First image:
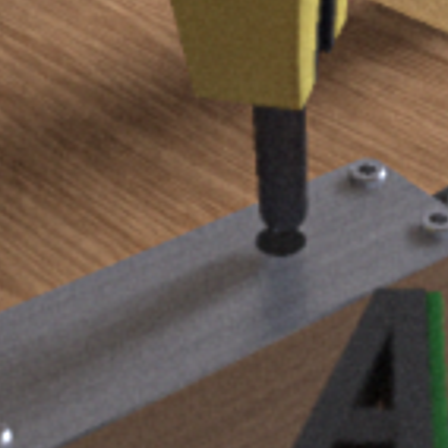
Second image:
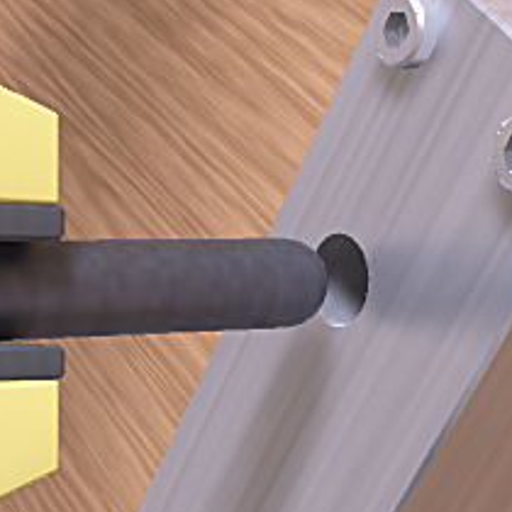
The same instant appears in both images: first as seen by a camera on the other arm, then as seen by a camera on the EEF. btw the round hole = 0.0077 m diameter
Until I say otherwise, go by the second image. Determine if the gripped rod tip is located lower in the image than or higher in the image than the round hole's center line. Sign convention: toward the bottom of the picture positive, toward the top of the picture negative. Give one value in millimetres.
0.2

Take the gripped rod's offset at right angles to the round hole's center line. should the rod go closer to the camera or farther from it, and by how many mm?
farther from the camera, 0.7 mm

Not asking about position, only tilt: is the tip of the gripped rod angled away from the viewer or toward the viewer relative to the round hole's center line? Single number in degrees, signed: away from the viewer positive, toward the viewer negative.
-1

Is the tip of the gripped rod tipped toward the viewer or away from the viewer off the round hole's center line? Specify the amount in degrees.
Toward, 1°

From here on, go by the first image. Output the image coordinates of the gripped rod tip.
[284, 227]

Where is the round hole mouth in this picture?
[280, 240]

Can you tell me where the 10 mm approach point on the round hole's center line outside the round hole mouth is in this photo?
[279, 183]

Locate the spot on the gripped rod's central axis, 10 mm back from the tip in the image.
[281, 169]

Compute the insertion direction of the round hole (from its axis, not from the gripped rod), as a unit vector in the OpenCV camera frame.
[0.00, 0.71, 0.71]

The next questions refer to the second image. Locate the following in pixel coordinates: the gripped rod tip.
[318, 282]

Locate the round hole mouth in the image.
[338, 280]

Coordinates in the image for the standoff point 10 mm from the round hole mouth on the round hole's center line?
[239, 279]

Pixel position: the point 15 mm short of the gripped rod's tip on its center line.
[159, 286]

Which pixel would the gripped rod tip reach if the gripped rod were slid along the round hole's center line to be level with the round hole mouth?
[343, 282]

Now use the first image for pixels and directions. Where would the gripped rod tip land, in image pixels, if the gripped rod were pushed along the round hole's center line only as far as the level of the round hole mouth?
[284, 242]
